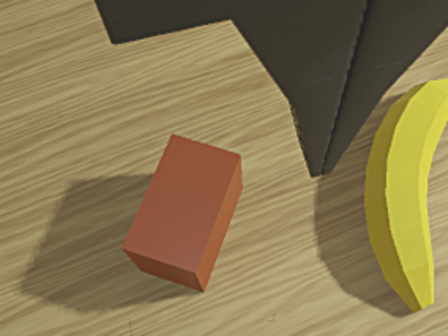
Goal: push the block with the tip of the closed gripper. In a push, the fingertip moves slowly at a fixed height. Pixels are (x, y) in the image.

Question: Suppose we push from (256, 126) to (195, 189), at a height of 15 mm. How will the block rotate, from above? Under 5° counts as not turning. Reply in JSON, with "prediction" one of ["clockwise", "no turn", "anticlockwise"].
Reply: {"prediction": "anticlockwise"}
